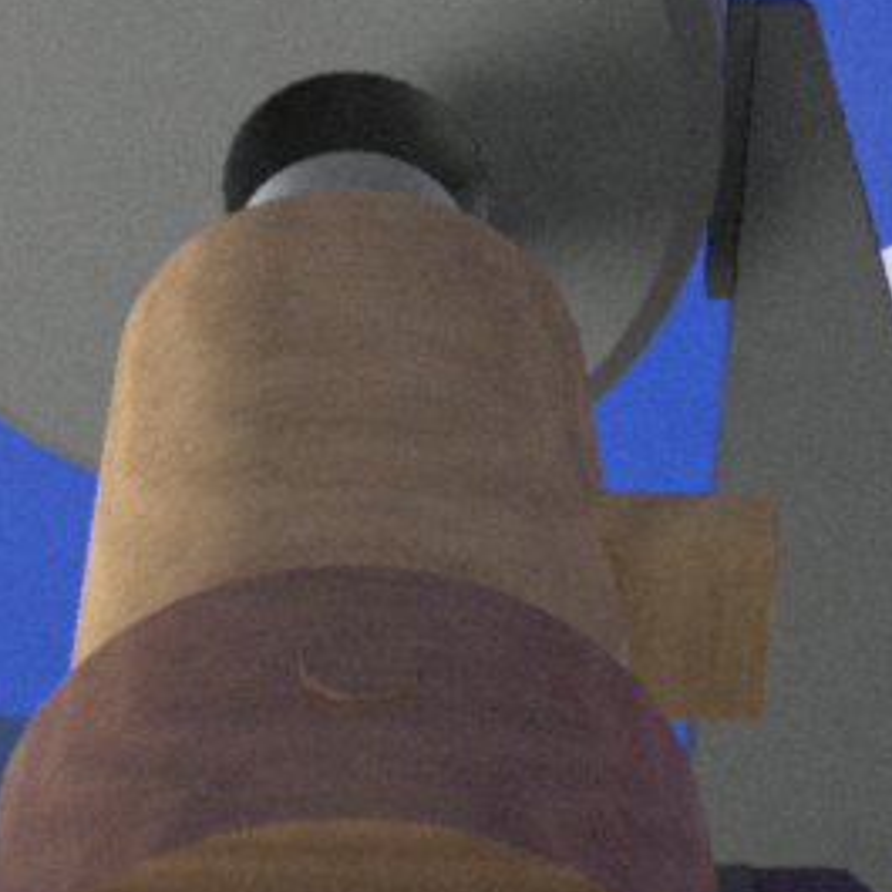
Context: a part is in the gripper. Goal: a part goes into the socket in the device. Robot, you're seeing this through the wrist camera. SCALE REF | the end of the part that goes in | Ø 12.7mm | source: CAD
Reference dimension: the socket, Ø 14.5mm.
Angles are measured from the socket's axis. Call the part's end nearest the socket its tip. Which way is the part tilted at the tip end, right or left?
Left

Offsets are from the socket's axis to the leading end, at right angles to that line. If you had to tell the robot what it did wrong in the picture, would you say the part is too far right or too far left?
I'd say it's too far right.

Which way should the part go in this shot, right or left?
It should go left.
